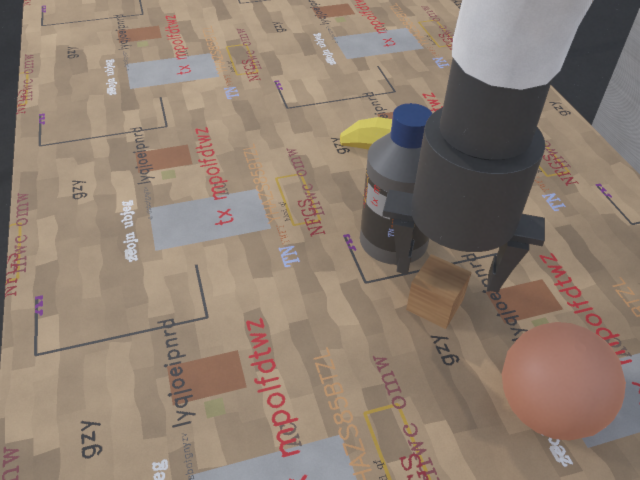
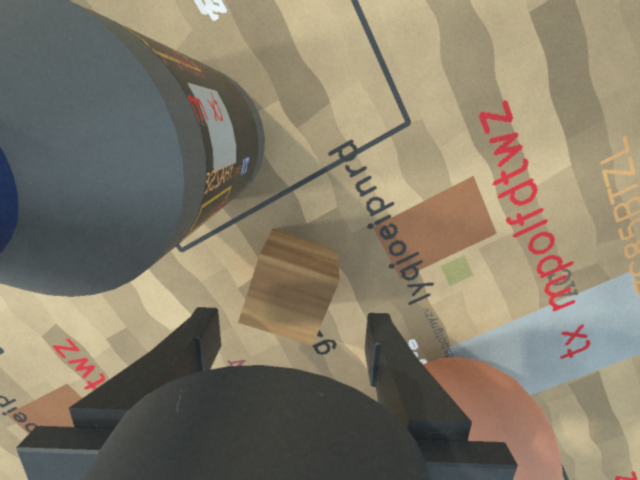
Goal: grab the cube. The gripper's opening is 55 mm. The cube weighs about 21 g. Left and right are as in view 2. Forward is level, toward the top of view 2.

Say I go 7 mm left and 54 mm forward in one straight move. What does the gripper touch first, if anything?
The bottle
